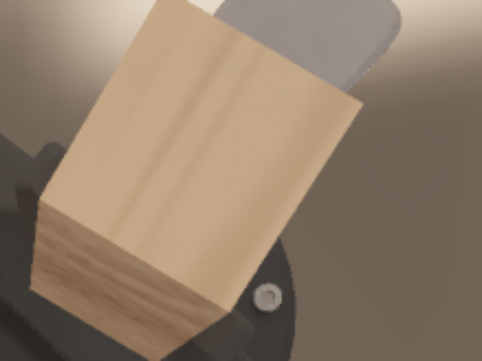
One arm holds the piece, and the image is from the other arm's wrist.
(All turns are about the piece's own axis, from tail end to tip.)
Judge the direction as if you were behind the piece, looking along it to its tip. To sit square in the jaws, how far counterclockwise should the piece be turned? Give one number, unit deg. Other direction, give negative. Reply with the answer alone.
12
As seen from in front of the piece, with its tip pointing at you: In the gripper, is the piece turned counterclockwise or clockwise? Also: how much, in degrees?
12° counterclockwise
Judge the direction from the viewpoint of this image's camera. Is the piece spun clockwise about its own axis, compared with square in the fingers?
no
